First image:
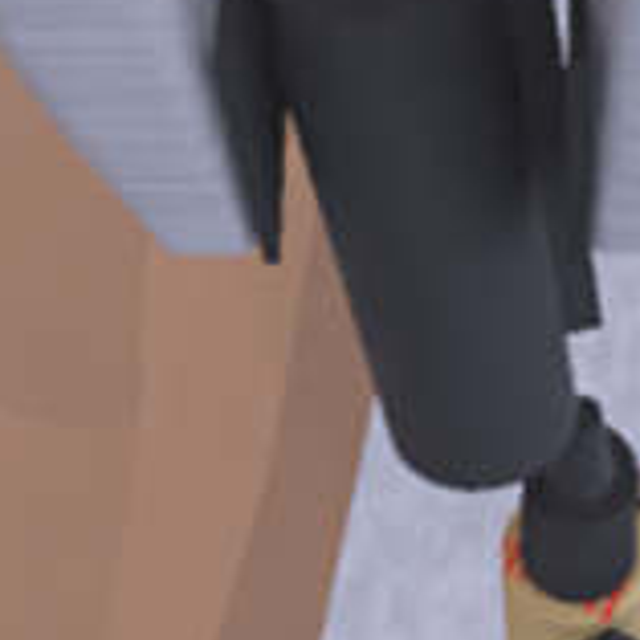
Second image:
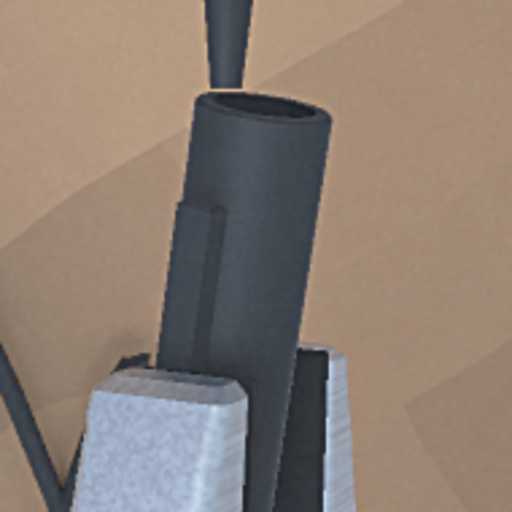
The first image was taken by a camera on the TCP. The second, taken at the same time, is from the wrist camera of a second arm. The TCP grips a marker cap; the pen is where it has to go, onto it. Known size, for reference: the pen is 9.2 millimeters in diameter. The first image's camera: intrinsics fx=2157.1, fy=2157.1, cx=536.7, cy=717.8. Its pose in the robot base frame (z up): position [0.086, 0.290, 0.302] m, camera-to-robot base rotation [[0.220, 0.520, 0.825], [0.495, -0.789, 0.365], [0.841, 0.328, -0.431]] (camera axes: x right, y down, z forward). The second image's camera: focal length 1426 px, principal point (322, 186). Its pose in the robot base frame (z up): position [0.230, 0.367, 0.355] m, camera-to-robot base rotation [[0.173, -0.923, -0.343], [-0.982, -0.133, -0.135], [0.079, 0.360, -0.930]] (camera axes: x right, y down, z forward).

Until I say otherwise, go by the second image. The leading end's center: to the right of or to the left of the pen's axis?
Right

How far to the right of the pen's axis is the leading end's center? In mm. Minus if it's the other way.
3.5

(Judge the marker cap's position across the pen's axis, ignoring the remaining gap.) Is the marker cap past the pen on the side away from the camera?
Yes

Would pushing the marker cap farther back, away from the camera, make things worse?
Yes

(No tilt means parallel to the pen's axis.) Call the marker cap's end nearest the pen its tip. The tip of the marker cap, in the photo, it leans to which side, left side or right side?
right

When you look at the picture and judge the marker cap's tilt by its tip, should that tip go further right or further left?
The tip should go further left.

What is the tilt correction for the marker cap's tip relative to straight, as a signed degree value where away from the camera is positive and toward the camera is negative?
+10.0°
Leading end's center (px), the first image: (482, 414)
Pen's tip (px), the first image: (581, 413)
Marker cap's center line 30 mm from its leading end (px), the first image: (403, 82)
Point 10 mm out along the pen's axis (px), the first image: (583, 340)
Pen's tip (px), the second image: (225, 88)
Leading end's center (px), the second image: (264, 105)
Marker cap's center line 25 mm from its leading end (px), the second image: (227, 363)
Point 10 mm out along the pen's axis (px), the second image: (222, 204)
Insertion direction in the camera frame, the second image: [0.04, -1.00, -0.06]
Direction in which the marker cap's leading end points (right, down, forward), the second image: [0.15, -0.96, -0.23]
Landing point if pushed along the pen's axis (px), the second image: (265, 90)
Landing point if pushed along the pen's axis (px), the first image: (483, 423)

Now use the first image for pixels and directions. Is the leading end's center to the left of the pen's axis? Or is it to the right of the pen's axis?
Left

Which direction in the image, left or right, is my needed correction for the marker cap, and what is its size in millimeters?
Right, 6.5 mm
